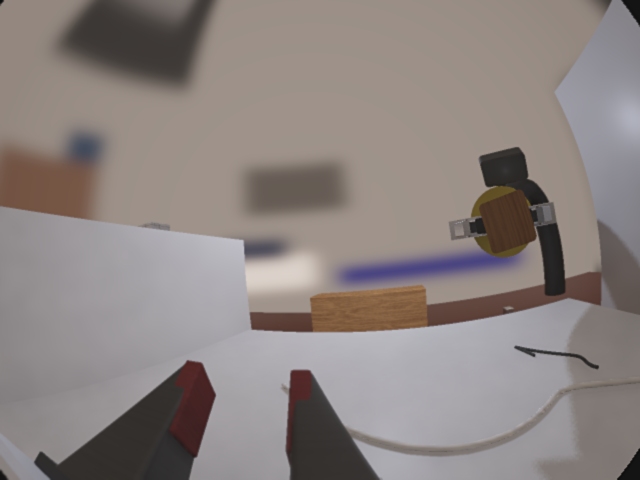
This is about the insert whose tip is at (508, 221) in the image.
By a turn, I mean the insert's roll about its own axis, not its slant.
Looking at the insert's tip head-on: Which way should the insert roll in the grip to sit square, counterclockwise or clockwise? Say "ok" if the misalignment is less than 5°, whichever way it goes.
clockwise
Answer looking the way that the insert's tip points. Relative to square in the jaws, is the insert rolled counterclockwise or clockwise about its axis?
clockwise
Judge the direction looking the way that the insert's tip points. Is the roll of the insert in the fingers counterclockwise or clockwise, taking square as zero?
clockwise
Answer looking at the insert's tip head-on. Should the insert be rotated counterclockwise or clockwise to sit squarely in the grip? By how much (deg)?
clockwise, 9°
